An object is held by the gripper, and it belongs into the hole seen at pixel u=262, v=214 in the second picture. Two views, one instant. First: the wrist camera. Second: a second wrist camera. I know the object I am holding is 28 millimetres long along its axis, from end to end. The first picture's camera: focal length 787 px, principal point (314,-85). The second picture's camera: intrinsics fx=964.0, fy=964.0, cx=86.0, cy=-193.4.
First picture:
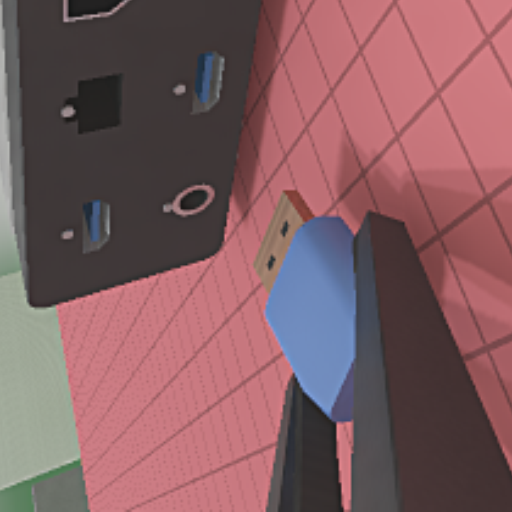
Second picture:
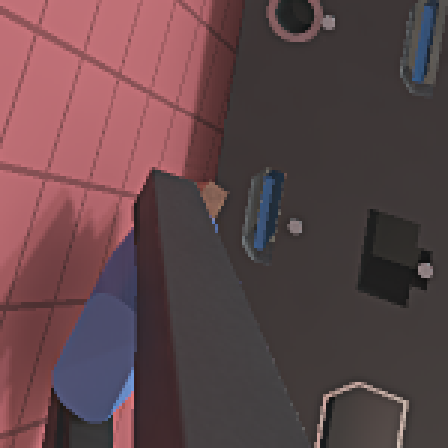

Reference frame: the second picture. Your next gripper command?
Swing the object's rear end 2 deg to the right and 11 deg toward the top of the picture, pivoting on its tip. Roll it 19 deg anticlockwise, as seen from its rear end. Move the object 1.9 mm to the right and 7.0 mm toward the bottom of the picture. Then push it straight in.
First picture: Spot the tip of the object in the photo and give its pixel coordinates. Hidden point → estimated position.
(279,226)
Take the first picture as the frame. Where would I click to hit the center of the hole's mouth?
(208,82)
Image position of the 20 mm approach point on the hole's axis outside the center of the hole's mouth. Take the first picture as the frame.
(248,168)
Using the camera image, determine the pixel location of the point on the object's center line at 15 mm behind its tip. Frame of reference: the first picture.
(322,297)
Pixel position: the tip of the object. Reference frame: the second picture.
(192,222)
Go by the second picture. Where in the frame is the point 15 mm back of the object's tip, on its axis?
(147,288)
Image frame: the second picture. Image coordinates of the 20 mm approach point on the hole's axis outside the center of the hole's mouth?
(223,260)
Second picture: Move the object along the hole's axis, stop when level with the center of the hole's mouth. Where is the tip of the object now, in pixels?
(249,166)
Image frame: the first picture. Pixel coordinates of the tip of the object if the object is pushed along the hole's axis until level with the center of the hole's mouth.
(221,105)
